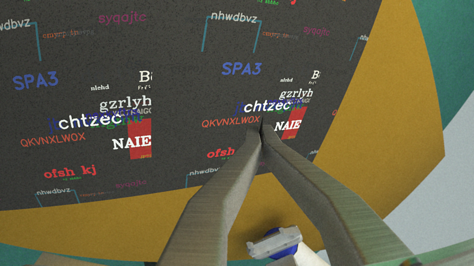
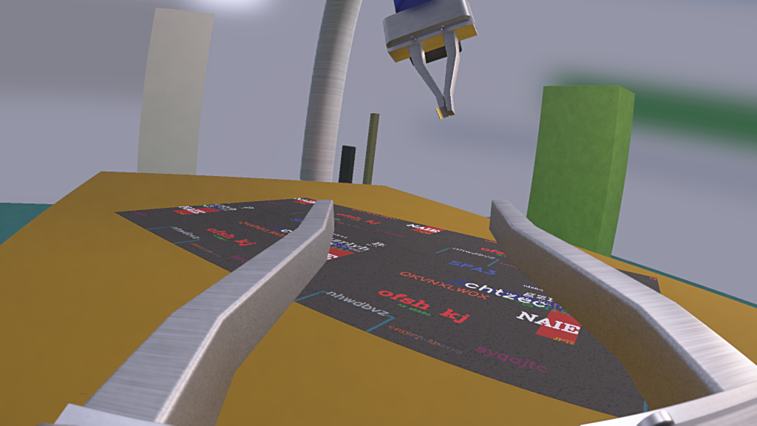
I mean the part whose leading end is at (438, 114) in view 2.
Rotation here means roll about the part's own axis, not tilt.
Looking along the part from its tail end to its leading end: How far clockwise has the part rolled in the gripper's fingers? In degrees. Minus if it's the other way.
+6
